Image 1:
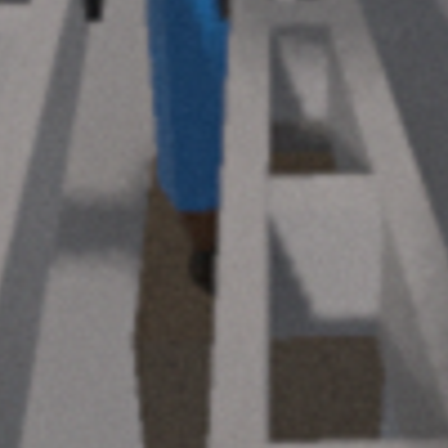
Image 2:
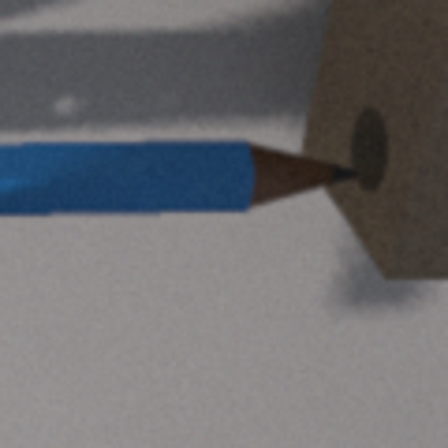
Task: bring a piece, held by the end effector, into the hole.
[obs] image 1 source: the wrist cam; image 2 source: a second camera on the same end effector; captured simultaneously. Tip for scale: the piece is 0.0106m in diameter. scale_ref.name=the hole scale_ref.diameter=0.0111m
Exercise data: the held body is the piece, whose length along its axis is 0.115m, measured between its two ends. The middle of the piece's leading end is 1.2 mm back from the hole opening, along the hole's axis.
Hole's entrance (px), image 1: [228, 263]
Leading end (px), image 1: [203, 260]
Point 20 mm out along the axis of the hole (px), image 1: [224, 156]
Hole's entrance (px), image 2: [368, 149]
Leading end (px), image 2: [355, 173]
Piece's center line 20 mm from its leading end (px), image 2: [201, 176]
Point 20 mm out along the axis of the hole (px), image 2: [213, 152]
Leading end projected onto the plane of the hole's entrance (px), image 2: [364, 173]
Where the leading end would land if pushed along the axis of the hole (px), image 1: [204, 266]
